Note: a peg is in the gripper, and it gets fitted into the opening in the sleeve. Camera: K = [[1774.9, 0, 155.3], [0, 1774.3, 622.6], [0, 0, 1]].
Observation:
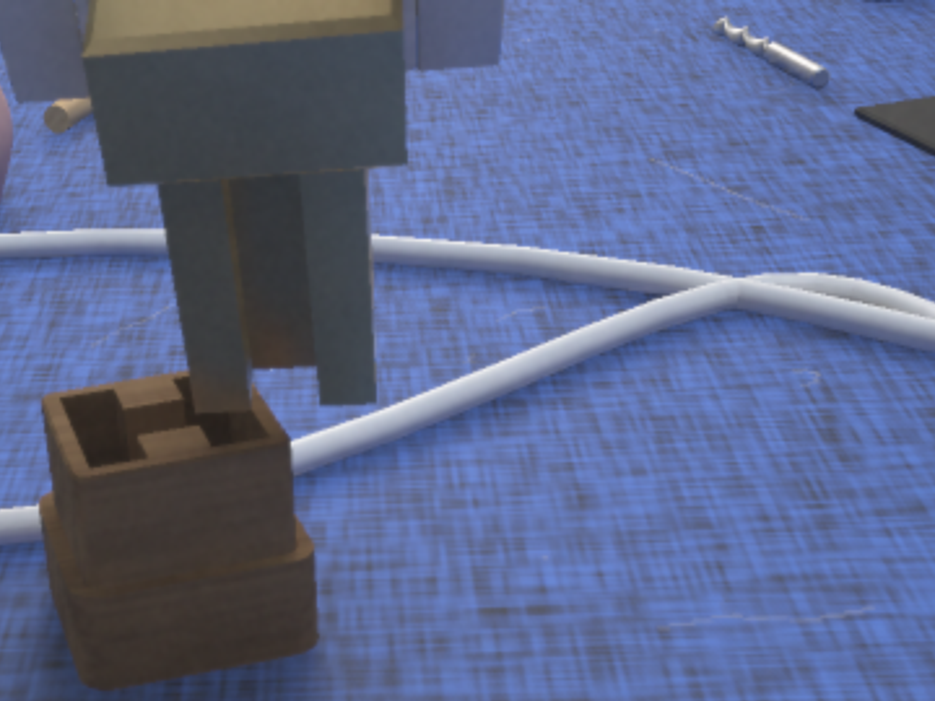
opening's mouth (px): [160, 416]
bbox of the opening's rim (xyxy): [62, 371, 264, 467]
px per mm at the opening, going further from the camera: 3.5
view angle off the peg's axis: 45.8 deg
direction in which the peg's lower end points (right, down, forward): [0.14, 0.60, 0.79]
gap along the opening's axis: 5.6 mm
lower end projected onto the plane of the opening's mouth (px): [289, 396]
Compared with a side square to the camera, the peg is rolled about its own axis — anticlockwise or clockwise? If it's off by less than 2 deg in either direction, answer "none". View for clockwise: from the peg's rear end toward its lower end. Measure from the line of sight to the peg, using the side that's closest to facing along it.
clockwise
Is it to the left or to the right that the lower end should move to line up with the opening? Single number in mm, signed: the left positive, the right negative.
+15.3
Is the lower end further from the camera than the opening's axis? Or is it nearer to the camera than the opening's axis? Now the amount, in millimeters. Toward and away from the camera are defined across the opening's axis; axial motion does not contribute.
further, 2.9 mm
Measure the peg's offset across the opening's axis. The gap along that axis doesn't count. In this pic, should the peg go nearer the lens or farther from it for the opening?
Nearer
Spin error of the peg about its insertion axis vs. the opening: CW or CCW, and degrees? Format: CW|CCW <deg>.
CW 17.7
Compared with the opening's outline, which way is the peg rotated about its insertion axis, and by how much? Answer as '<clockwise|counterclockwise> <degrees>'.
clockwise 17.7
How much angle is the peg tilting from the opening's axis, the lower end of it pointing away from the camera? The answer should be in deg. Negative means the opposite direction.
+21.6
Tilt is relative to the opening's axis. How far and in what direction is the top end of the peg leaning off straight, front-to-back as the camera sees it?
21.6° toward the camera
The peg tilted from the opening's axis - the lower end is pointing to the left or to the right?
right
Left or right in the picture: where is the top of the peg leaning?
Left
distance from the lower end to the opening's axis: 15.6 mm
